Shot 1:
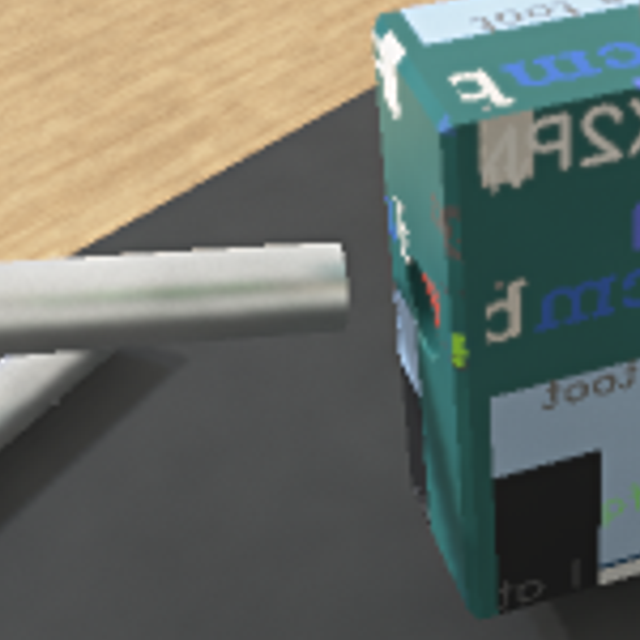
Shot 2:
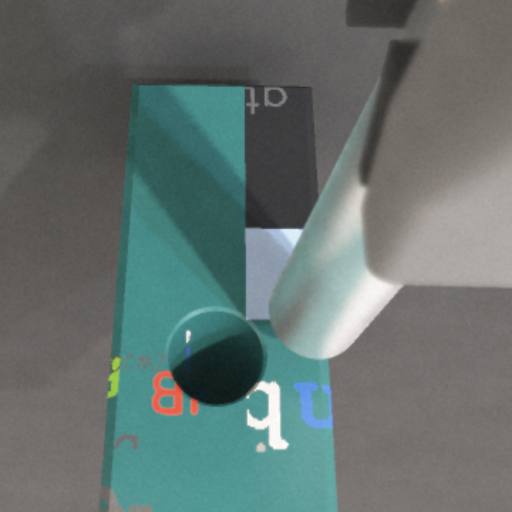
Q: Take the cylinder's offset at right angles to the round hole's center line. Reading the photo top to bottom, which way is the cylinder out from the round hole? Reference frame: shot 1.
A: Toward the top
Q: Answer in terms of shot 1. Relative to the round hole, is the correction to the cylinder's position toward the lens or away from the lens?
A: Toward the lens
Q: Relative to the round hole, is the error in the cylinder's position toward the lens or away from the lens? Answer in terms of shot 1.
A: Away from the lens
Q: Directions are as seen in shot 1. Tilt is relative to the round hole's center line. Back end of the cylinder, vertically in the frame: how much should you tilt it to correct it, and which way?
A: 9°, down
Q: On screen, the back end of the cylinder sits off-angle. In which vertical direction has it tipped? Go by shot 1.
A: Up
